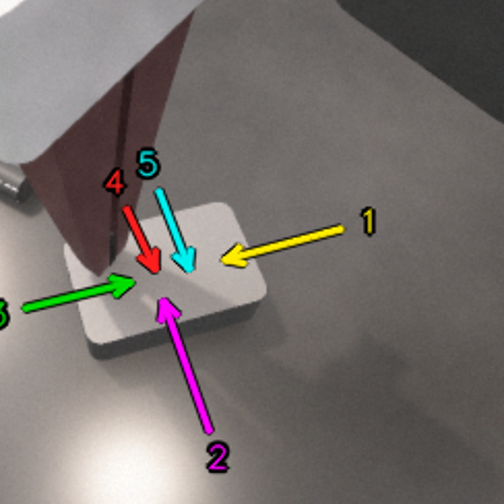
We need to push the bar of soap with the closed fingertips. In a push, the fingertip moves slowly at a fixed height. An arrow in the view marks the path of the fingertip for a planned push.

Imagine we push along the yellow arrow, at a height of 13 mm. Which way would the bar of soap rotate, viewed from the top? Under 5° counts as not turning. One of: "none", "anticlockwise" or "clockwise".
none
